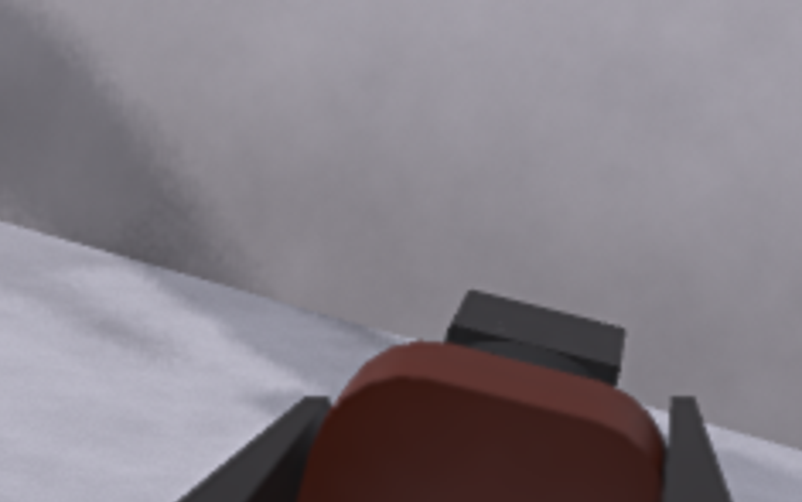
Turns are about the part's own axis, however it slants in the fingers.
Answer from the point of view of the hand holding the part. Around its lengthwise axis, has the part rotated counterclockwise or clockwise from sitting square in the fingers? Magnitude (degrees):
14° clockwise
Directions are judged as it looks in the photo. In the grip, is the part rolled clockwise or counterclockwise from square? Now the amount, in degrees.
14° clockwise
